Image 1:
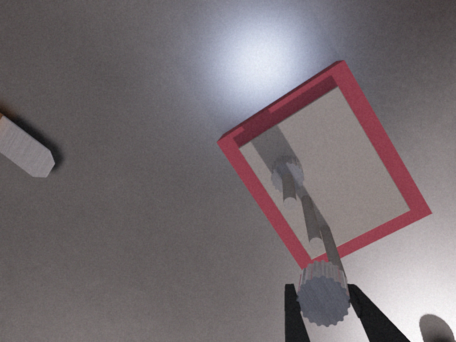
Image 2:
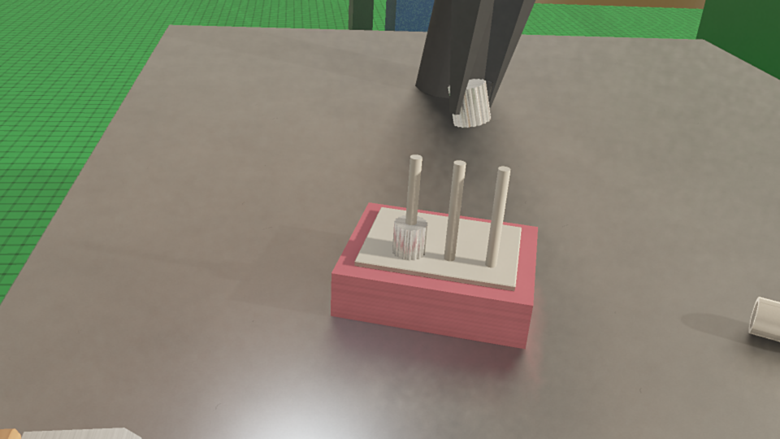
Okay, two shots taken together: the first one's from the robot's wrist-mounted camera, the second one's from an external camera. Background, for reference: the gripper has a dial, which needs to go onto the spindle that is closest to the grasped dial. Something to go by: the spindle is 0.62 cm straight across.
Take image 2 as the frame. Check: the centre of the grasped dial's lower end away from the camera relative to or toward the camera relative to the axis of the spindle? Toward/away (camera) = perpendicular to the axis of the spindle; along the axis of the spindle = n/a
toward
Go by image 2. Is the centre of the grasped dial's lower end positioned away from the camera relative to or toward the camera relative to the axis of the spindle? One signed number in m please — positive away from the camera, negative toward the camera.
-0.0027
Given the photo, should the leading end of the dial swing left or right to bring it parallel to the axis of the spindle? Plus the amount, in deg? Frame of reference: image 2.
left, 14°
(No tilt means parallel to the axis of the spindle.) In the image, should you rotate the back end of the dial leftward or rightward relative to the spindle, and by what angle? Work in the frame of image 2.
Rightward, 14°
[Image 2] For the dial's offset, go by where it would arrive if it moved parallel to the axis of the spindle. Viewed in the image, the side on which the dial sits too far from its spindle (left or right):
Right
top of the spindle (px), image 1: [316, 243]
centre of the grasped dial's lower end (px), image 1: [322, 282]
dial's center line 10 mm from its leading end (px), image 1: [322, 291]
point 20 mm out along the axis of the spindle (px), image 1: [321, 266]
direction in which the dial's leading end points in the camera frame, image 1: [0.25, -0.05, 0.97]
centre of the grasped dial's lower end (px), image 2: [472, 121]
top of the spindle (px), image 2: [459, 162]
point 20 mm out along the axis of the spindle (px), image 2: [463, 126]
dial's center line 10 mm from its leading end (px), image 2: [469, 101]
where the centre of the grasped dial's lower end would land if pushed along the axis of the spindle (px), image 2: [467, 165]
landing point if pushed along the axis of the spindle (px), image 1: [316, 252]
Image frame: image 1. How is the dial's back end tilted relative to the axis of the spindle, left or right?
left
